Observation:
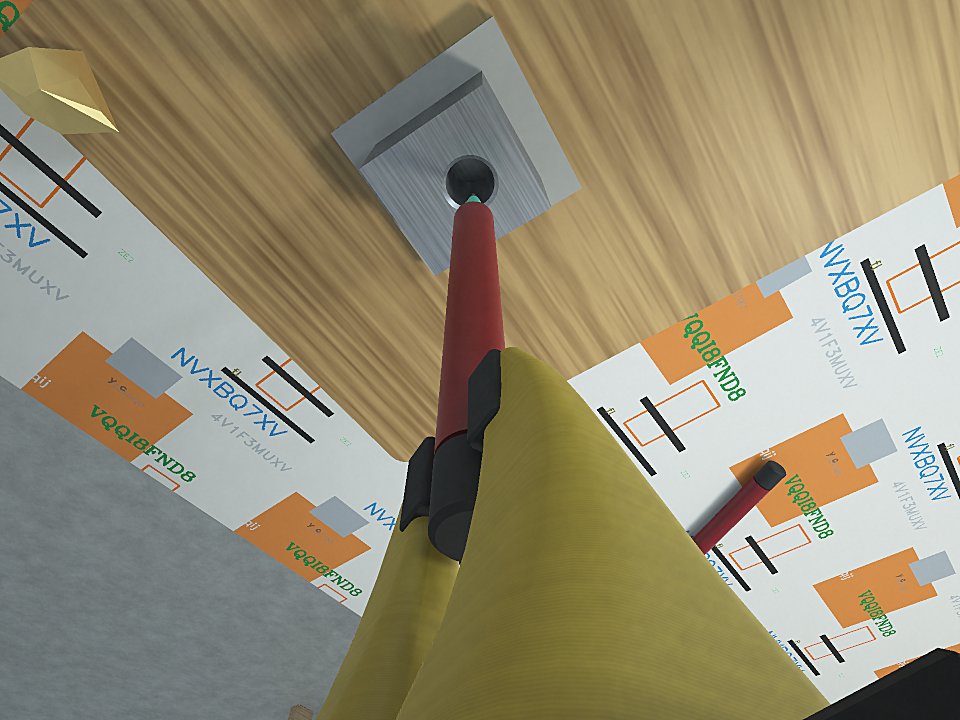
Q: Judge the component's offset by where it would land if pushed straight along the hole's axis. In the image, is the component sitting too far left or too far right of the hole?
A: Right

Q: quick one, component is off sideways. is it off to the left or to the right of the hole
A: to the right

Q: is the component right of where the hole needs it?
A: yes

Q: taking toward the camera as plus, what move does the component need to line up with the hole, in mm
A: +0.8 mm

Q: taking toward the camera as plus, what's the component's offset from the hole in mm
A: -0.8 mm

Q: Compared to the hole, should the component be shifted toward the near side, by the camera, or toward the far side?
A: Toward the near side, 0.8 mm.
